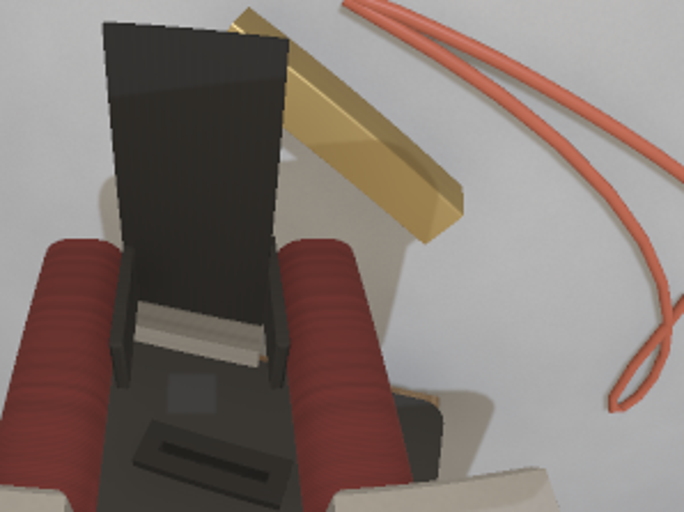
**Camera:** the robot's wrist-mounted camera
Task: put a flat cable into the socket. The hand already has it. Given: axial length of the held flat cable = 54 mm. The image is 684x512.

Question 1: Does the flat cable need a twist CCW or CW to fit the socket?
It needs a 4° twist CW.

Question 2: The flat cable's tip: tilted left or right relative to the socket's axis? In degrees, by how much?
0°

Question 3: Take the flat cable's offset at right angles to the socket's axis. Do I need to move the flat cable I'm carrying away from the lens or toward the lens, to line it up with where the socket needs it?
I need to move it toward the lens.

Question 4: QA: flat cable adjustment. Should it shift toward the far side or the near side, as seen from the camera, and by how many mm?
Near side, 4.9 mm

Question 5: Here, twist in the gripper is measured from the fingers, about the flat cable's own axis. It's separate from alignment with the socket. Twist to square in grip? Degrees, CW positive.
-16°

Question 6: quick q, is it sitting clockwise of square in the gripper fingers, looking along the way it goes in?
yes

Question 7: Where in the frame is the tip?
(194, 351)

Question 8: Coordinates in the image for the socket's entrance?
(213, 461)

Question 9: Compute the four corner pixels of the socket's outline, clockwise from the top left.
(162, 440), (269, 472), (265, 482), (158, 449)

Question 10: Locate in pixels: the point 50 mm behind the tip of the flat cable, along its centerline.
(192, 64)

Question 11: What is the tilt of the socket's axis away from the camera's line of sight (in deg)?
28°

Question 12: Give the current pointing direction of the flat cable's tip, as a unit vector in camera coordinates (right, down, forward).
[0.00, 0.78, 0.62]

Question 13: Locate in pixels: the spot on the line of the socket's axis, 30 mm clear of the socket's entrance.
(216, 373)

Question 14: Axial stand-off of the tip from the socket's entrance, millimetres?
29.5 mm

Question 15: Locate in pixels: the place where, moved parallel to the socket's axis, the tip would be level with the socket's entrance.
(195, 440)
